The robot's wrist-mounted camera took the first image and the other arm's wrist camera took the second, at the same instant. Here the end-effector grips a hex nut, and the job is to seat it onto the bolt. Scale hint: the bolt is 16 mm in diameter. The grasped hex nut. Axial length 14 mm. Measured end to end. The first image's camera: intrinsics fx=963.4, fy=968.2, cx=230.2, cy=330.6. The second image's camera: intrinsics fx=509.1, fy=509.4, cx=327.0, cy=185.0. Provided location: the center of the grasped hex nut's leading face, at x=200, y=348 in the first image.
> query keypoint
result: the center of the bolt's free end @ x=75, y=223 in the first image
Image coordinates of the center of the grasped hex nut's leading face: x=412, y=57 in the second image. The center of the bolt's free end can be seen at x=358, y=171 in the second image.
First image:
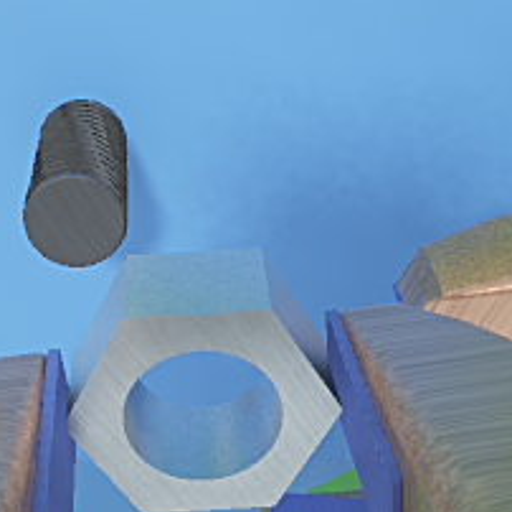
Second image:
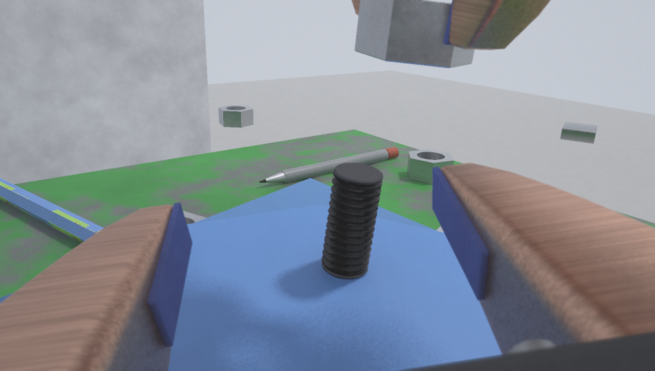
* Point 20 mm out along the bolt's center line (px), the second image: x=368, y=108
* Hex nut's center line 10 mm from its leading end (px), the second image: x=419, y=16
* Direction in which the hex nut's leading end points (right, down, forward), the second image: [-0.10, 0.93, 0.37]
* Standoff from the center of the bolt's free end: 37.8 mm
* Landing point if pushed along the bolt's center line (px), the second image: x=388, y=193
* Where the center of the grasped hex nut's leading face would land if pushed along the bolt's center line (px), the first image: x=183, y=211

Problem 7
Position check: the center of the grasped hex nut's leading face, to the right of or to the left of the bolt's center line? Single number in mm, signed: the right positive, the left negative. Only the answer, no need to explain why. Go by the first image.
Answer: 16.2

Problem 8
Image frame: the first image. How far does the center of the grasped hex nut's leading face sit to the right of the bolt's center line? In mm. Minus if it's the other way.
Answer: 16.2

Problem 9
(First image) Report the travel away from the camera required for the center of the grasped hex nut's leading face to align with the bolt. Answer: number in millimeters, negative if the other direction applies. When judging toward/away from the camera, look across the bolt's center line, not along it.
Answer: 2.0

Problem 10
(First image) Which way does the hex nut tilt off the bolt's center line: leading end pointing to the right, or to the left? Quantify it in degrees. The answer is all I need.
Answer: Right, 2°

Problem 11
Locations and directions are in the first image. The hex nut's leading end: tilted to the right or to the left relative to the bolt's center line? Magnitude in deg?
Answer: Right, 2°
